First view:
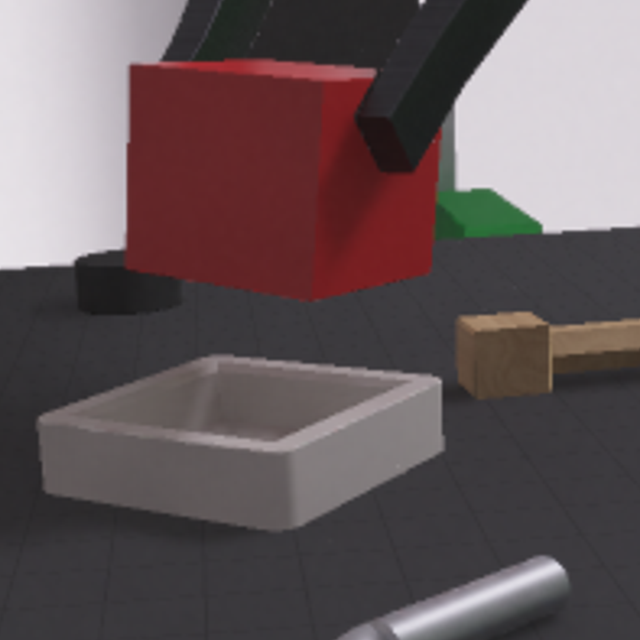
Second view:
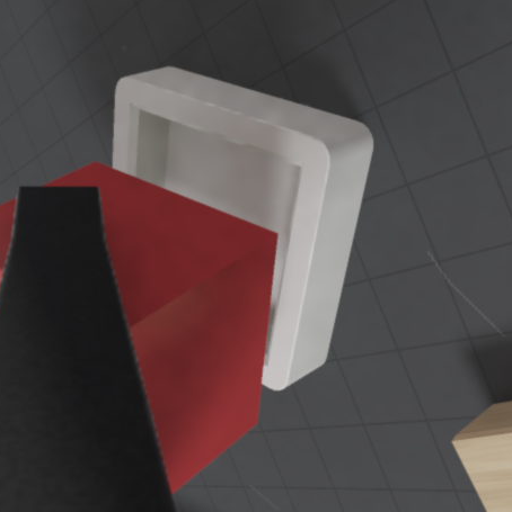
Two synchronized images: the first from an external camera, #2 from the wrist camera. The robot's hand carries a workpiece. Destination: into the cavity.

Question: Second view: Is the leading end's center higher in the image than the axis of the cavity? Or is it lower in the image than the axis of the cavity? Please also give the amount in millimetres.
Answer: 12.3 mm lower
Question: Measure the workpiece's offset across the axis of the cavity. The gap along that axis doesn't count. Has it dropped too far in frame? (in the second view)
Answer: Yes
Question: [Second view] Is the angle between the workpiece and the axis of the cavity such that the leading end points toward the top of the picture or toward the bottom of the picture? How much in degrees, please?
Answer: 5.9 deg up
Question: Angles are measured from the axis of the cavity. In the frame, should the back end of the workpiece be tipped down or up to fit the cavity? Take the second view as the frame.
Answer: up
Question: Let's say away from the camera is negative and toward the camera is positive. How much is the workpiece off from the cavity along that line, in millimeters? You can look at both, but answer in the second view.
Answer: +14.2 mm
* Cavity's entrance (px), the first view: [242, 397]
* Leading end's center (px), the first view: [280, 272]
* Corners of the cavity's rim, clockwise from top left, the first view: [78, 414], [218, 363], [400, 381], [271, 439]
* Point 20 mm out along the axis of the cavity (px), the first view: [237, 317]
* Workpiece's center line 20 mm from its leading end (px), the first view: [284, 190]
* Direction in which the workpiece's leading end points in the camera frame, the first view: [-0.04, 0.95, 0.32]
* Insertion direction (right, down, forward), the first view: [0.06, 0.95, 0.32]
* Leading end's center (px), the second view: [176, 290]
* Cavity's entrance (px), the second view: [197, 231]
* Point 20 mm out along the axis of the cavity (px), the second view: [147, 252]
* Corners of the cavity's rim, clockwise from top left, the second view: [134, 110], [295, 168], [263, 357], [125, 278]
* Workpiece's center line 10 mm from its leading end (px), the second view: [149, 307]
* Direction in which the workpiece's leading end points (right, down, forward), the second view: [0.74, -0.42, 0.52]
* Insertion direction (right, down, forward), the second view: [0.78, -0.33, 0.53]
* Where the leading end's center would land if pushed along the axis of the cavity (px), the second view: [248, 257]
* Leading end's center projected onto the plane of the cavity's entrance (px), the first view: [286, 380]
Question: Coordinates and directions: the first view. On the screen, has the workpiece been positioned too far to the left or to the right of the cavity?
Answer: It has been positioned too far to the right.
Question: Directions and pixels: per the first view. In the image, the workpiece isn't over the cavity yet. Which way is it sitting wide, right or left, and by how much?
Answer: Right, 11.3 mm
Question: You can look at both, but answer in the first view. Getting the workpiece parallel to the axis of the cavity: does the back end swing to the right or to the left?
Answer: Left
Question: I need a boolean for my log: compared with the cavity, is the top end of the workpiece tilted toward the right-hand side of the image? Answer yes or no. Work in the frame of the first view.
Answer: yes
